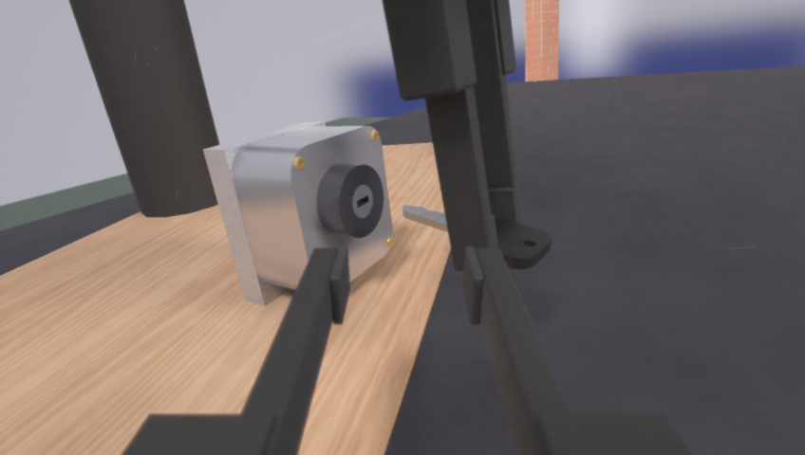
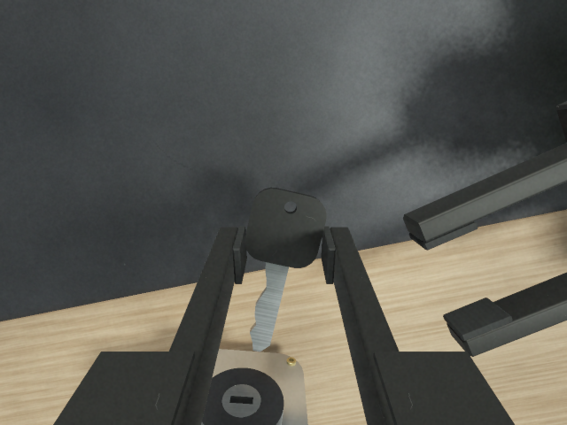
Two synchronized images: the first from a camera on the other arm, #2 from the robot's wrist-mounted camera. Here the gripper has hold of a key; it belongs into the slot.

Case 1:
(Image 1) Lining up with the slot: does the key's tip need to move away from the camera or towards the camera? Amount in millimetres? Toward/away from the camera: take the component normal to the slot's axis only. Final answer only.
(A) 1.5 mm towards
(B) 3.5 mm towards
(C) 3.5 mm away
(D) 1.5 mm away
C
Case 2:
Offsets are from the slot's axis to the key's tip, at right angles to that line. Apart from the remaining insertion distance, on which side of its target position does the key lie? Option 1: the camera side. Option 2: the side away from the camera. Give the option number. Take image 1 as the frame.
1
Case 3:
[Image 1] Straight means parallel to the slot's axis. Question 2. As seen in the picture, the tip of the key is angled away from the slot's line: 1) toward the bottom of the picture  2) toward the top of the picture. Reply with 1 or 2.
2
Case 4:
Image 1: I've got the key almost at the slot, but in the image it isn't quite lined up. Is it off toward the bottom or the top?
bottom
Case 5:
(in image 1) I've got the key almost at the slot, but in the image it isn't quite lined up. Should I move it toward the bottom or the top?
top
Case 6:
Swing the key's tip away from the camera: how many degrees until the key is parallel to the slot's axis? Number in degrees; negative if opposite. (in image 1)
-4
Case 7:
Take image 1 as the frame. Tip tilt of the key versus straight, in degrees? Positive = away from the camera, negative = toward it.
+4°
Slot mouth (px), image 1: (362, 201)
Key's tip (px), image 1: (404, 209)
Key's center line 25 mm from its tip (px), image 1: (460, 226)
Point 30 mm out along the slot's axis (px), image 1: (425, 207)
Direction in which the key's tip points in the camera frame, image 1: [-0.79, -0.27, 0.56]
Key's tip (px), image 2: (256, 348)
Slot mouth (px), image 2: (241, 399)
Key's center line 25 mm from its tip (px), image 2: (272, 281)
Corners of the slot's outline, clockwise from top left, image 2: (230, 395), (253, 397), (252, 404), (229, 402)
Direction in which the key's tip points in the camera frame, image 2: [-0.22, 0.96, 0.15]
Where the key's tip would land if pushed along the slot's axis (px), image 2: (252, 400)
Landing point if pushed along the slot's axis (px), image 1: (357, 204)
